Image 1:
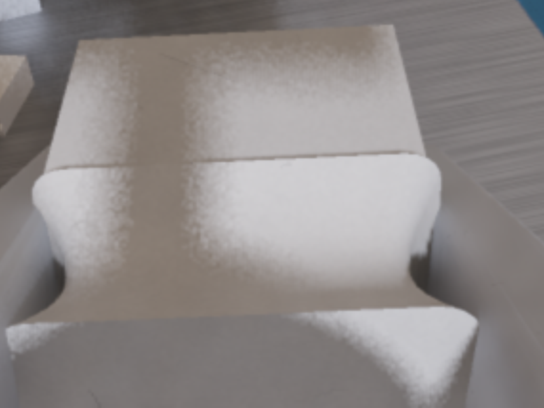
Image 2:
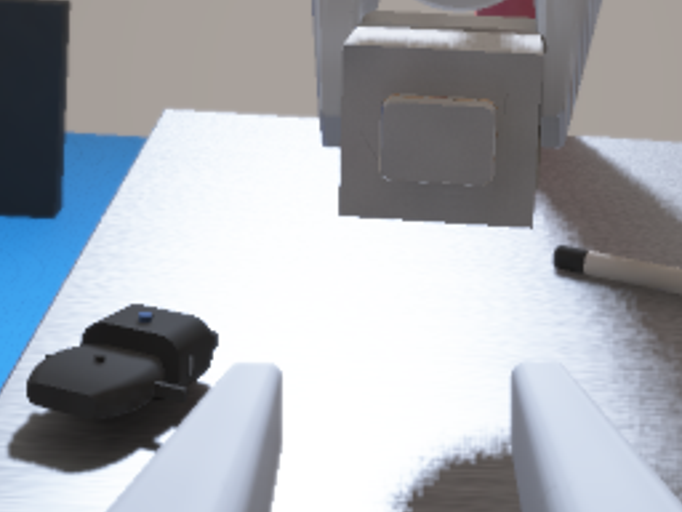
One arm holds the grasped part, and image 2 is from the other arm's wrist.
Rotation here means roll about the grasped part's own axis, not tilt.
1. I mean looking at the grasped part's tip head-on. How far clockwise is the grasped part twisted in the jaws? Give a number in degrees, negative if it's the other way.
3
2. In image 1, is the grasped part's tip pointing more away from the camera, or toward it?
away
